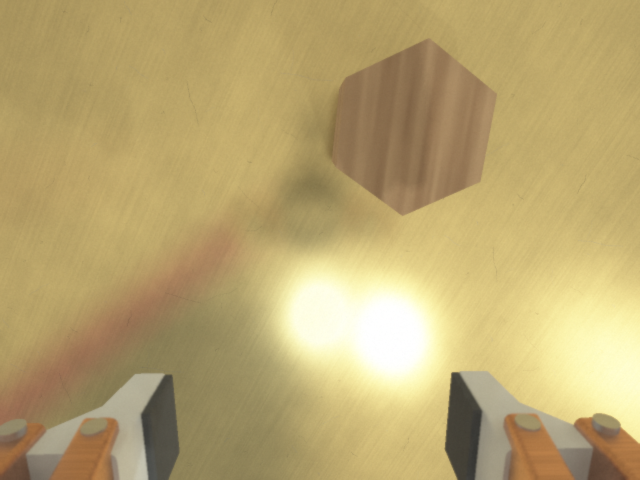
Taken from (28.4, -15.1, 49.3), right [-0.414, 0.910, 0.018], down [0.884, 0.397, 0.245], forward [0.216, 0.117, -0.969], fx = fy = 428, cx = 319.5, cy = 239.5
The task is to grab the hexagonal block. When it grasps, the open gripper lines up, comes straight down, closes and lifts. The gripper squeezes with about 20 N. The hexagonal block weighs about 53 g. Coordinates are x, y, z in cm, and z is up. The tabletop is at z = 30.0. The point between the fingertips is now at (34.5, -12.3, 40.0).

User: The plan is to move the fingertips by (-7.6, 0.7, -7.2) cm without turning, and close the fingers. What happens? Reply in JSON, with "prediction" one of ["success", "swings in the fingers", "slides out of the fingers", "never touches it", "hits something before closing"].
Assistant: {"prediction": "success"}

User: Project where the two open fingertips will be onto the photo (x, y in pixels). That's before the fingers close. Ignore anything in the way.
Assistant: (323, 133) and (502, 134)

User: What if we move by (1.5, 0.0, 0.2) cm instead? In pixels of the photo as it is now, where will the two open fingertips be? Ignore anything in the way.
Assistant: (154, 465) and (421, 462)

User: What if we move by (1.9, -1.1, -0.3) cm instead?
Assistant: (117, 448) and (373, 445)

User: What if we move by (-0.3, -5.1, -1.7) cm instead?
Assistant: (19, 299) and (268, 297)
